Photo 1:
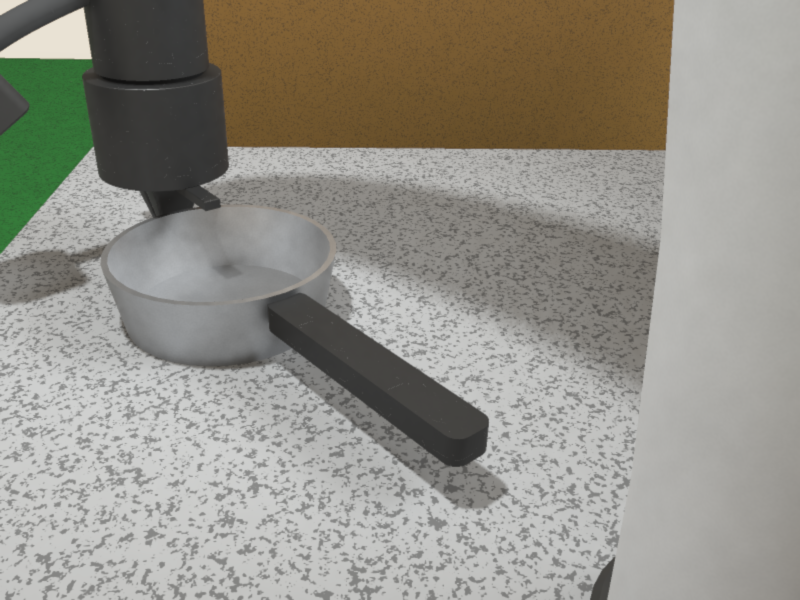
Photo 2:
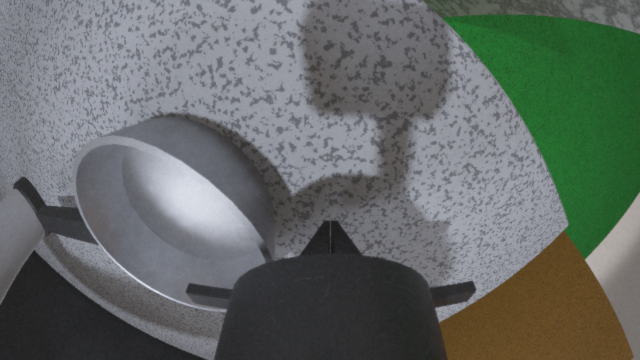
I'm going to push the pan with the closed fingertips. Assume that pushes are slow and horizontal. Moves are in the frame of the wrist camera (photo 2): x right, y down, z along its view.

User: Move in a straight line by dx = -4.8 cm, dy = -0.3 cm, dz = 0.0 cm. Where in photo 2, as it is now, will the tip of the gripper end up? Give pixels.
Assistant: (243, 219)

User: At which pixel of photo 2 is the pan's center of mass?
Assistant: (162, 217)

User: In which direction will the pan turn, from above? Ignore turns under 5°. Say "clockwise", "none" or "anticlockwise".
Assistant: none

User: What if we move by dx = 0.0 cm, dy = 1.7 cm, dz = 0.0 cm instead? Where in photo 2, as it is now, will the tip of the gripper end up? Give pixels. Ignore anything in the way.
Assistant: (330, 255)
